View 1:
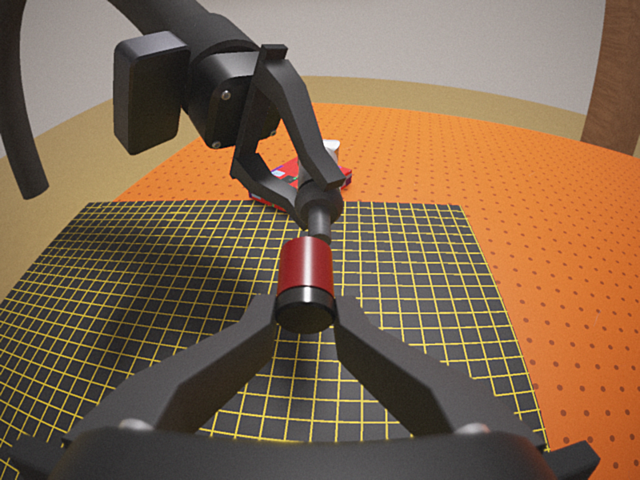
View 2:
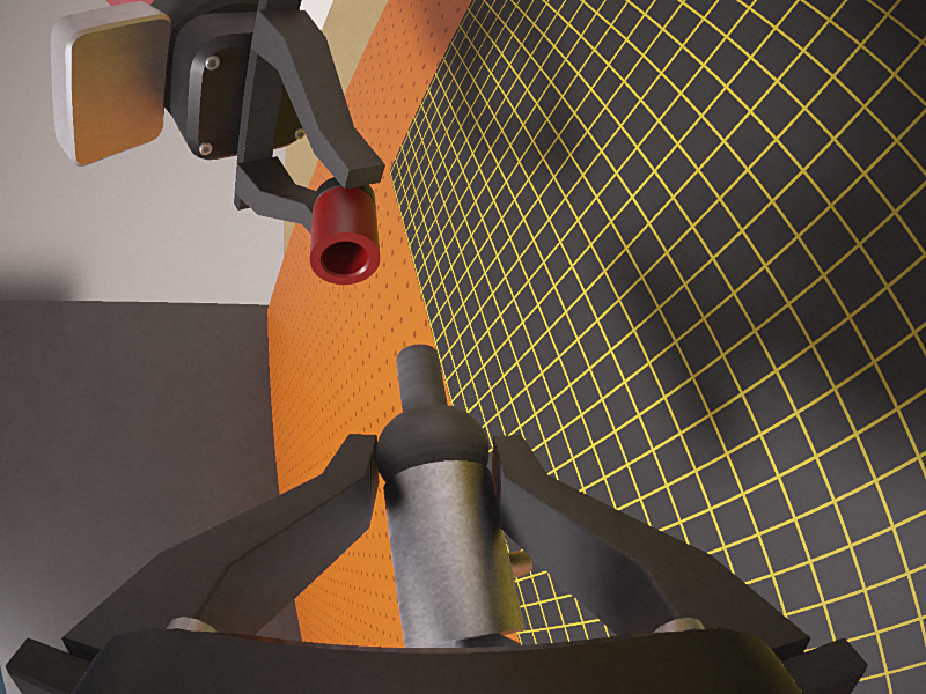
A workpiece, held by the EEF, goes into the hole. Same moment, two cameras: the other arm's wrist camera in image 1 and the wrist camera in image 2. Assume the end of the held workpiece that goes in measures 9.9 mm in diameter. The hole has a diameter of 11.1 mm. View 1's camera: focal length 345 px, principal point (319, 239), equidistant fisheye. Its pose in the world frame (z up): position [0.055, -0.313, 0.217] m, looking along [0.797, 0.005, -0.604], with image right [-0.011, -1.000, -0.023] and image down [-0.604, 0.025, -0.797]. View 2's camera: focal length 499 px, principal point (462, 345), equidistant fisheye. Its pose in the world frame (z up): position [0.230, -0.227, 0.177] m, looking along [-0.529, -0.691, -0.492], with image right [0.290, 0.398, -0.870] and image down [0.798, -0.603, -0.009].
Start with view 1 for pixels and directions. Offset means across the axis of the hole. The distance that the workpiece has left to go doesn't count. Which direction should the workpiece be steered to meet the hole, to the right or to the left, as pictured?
It should be steered to the left.
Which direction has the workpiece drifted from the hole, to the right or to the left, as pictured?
It has drifted to the right.
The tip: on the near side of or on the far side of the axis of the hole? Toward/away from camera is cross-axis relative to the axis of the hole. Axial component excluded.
far side
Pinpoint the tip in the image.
(319, 241)
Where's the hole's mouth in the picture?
(306, 255)
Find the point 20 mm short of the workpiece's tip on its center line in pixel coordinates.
(319, 211)
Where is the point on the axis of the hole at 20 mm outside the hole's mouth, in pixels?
(306, 215)
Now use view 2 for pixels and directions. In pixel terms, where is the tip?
(417, 356)
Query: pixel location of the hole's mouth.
(345, 259)
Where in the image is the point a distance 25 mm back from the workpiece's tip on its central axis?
(432, 454)
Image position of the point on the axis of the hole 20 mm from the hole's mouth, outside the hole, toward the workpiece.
(346, 322)
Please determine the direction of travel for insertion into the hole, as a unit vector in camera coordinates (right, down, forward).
[-0.17, -0.79, 0.59]
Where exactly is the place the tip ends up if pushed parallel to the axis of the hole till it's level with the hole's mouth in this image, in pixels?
(406, 283)
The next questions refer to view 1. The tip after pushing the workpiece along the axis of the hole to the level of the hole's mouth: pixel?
(320, 287)
